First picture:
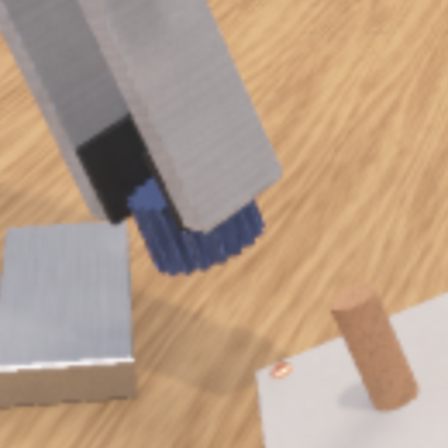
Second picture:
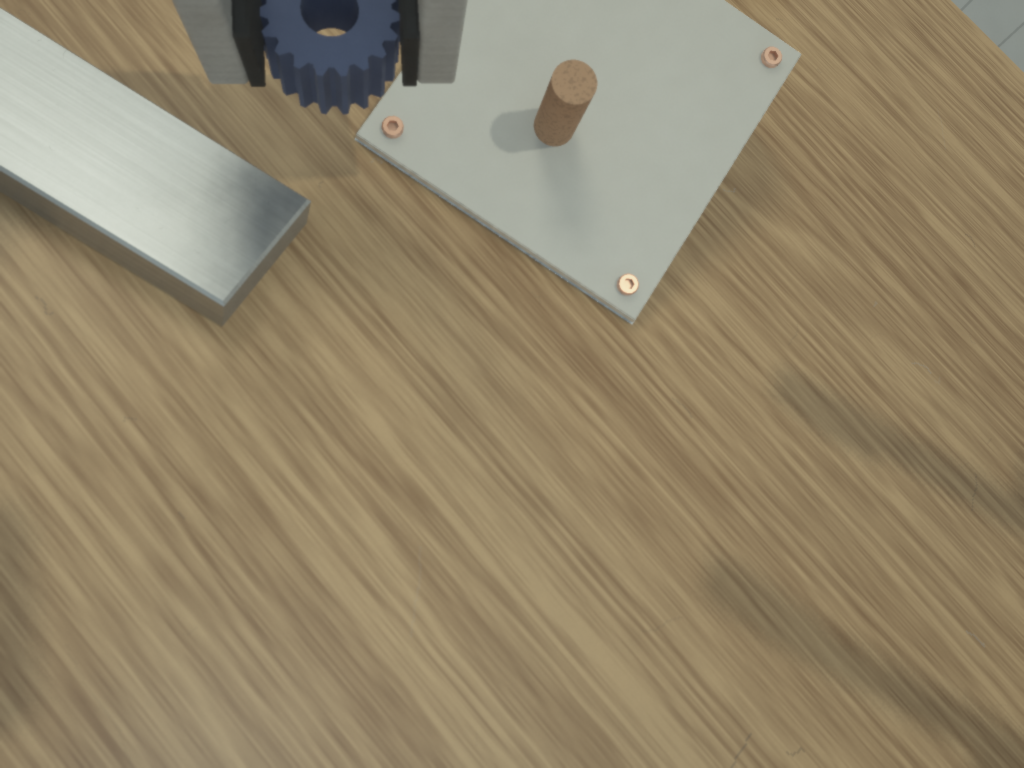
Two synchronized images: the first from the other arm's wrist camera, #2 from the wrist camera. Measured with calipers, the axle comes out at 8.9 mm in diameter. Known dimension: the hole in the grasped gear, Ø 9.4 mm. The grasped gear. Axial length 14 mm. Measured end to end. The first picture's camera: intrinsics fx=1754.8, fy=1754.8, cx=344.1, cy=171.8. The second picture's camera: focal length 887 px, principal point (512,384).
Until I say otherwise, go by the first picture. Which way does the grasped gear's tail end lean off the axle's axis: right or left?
right
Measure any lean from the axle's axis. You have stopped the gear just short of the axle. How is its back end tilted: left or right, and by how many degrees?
Right, 2°
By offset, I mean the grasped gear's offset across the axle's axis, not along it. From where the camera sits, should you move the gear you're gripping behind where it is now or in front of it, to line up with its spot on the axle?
In front
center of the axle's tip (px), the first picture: (351,296)
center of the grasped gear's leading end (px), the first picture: (210,245)
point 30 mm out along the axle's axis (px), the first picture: (286,149)
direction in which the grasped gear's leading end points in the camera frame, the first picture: [0.34, 0.87, 0.35]
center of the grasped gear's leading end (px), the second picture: (332,53)
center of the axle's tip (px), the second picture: (574,81)
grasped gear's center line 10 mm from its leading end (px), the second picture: (330,23)
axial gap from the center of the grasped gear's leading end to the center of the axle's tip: 5 mm
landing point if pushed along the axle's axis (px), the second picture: (334,65)
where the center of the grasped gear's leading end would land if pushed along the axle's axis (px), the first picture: (220,266)
